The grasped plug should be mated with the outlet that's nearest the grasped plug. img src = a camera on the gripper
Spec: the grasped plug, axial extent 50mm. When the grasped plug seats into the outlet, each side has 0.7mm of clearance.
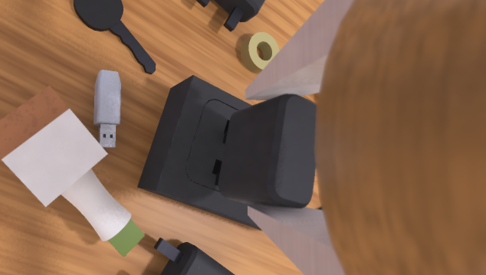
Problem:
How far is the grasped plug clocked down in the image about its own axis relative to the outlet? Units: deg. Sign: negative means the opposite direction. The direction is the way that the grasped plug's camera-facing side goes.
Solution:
5

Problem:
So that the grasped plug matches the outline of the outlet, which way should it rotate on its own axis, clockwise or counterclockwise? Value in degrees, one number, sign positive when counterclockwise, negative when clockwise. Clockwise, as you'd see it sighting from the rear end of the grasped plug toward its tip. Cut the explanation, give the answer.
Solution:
-5
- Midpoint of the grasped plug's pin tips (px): (222, 158)
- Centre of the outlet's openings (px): (224, 147)
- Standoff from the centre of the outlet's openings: 0.7 mm

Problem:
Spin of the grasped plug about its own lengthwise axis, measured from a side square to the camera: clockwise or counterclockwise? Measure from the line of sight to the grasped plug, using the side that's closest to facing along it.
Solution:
Clockwise

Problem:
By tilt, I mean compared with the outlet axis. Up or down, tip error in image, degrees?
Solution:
Down 2°

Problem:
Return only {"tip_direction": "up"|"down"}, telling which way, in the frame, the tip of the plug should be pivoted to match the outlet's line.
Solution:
{"tip_direction": "up"}
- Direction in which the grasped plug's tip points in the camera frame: [-0.37, 0.11, 0.92]
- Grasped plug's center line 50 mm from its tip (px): (298, 149)

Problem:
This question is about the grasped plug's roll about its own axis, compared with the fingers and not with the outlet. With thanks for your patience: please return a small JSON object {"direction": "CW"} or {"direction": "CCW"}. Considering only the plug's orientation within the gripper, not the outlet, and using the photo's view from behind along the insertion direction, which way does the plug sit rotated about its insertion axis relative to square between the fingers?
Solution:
{"direction": "CW"}

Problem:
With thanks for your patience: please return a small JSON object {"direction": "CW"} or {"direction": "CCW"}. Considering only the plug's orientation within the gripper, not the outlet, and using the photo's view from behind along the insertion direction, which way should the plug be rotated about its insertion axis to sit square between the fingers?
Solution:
{"direction": "CCW"}
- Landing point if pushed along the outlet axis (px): (221, 158)
